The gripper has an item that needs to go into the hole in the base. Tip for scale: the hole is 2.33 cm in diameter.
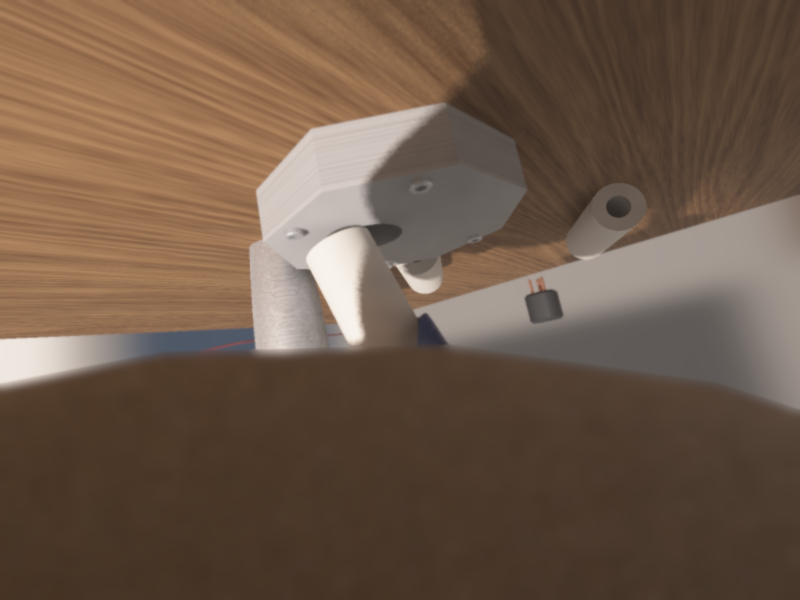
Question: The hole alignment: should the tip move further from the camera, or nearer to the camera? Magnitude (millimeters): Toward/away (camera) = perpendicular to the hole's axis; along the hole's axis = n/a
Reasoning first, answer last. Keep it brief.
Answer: Tip at [338, 247], hole at [369, 237]
Gap along the axis ≈ 3.5 mm
Pushed straight in, it lands at [336, 237]
Its miss has a component of 5.6 px nearer to the camera
Scale that way ≈ 1.04 px/mm
Offset = 5.6 / 1.04 = 5.4 mm
Answer: 5.4 mm further

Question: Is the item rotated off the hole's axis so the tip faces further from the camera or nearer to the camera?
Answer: Further

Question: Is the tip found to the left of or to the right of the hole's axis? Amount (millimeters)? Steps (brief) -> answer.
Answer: Tip at [338, 247], hole at [369, 237]
Gap along the axis ≈ 3.5 mm
Pushed straight in, it lands at [336, 237]
Its miss has a component of 31.8 px to the left
Scale that way ≈ 3.01 px/mm
Offset = 31.8 / 3.01 = 10.6 mm
Answer: 10.6 mm left
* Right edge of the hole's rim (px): [402, 232]
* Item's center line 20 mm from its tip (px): [366, 300]
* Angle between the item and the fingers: 66°
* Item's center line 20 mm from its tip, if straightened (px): [348, 307]
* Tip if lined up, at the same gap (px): [370, 247]
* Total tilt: 18°
